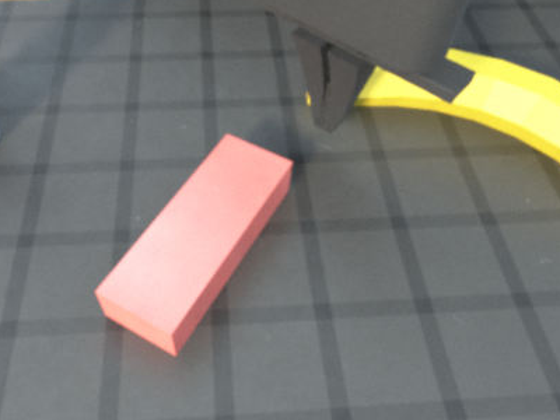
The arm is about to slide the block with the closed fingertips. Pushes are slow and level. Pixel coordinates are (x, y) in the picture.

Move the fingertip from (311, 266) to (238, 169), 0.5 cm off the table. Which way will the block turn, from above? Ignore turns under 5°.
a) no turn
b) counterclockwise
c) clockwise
b
